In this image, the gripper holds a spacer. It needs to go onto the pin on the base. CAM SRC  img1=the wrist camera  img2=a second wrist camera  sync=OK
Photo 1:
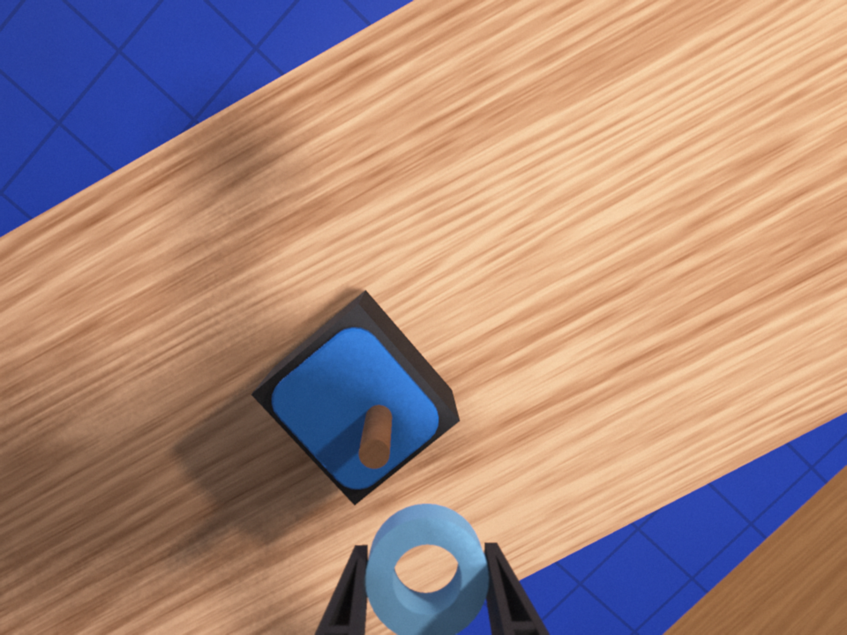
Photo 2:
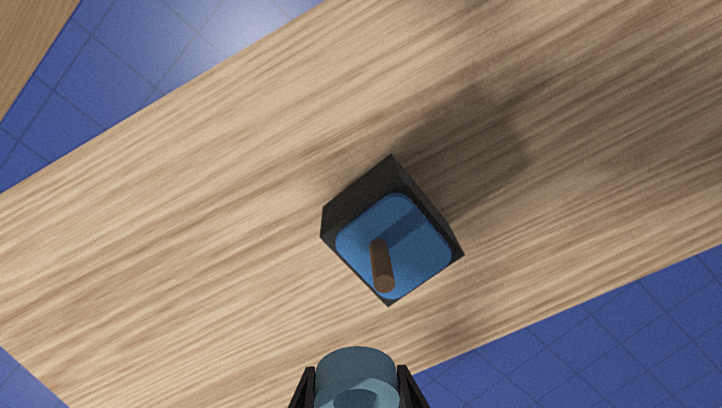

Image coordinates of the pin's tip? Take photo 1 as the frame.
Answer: (374,454)

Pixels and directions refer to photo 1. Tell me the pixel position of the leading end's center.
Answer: (425,560)

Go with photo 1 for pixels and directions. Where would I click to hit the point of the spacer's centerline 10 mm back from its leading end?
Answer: (427,577)

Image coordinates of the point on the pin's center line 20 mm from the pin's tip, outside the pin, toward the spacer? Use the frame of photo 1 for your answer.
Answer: (370,481)

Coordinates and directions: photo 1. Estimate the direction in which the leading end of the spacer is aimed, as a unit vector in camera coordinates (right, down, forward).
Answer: [-0.03, 0.02, 1.00]

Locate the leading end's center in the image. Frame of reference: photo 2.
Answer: (355,371)

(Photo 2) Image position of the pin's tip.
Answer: (384,284)

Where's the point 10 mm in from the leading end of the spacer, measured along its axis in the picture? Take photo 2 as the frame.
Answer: (356,399)

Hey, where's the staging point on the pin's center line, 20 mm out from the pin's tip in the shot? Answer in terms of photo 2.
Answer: (388,311)

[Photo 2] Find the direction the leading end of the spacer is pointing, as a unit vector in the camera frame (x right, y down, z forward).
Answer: [-0.04, -0.57, 0.82]

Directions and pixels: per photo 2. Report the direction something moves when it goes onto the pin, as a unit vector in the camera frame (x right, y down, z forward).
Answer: [-0.04, -0.40, 0.92]

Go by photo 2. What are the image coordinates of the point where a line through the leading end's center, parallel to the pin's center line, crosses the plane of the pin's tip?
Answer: (351,278)

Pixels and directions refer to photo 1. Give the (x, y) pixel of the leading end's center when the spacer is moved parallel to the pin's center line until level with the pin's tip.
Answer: (420,463)

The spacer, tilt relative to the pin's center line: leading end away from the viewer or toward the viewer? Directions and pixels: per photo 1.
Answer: away

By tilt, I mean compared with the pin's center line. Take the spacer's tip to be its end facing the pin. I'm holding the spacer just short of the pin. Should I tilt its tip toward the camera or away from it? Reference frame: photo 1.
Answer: Toward the camera.

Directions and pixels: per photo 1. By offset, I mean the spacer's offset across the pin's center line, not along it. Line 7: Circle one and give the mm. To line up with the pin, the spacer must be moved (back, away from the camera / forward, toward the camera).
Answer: Forward, toward the camera, 3 mm
